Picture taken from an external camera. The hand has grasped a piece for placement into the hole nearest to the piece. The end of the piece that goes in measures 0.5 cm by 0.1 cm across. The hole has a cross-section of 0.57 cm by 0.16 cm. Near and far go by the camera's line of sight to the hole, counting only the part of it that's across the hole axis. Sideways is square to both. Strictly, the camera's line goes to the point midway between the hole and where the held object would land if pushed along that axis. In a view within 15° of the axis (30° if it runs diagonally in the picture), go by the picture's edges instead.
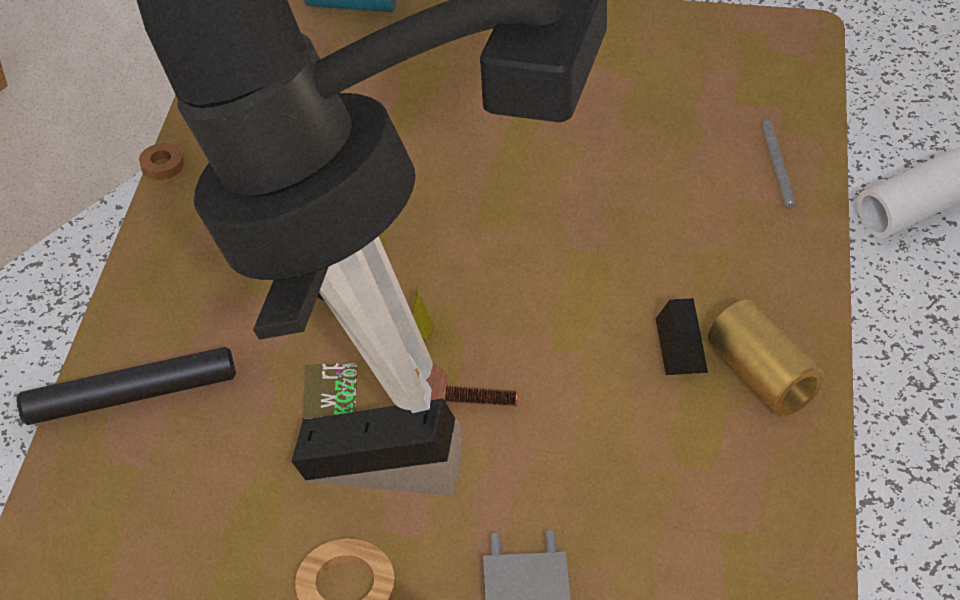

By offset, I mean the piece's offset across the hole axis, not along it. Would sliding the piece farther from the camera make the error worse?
Yes
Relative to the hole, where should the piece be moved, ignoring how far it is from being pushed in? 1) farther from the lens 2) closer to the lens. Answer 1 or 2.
2
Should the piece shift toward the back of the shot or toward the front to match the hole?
Toward the front
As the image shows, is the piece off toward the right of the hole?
Yes
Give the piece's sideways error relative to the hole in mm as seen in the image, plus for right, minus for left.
+3 mm
